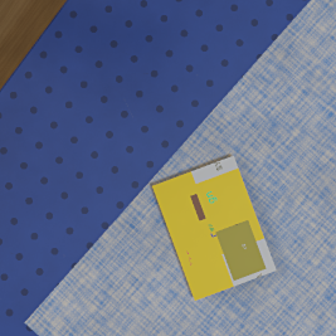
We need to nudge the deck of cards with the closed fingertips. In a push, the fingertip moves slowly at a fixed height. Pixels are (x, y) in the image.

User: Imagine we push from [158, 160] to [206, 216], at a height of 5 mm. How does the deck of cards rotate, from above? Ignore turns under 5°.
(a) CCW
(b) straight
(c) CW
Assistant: b
